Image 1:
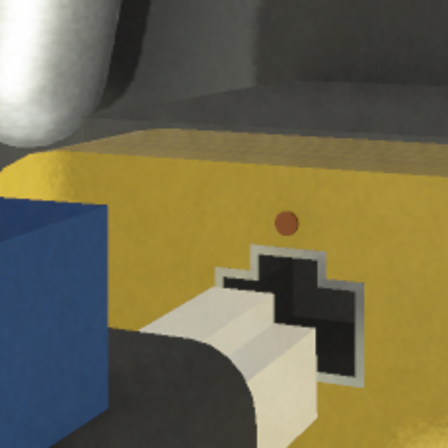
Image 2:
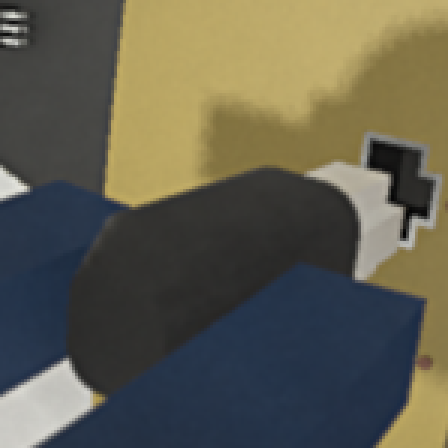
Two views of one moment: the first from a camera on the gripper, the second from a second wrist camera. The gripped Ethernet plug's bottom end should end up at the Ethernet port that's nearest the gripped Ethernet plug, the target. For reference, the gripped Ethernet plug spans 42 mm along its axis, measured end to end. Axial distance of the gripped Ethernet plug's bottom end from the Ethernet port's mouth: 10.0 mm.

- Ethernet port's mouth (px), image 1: (287,325)
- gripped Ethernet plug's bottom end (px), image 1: (245,362)
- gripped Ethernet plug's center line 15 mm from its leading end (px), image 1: (145,436)
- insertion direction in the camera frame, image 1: [0.42, 0.00, 0.91]
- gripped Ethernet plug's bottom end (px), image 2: (356,216)
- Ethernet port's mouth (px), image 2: (389,190)
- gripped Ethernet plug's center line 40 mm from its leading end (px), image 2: (132,332)
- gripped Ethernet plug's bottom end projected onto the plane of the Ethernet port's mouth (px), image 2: (386,197)
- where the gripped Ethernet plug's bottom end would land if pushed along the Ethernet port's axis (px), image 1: (298,328)
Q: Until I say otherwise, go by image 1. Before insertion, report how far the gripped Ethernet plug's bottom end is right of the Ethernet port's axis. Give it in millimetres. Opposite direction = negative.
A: 0.9
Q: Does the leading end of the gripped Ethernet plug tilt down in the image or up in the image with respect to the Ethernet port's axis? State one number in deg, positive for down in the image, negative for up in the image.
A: -3
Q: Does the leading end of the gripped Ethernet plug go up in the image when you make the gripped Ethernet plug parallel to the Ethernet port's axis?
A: no
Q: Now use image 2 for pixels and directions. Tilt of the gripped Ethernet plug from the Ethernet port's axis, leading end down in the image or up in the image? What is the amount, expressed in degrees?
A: 0 degrees
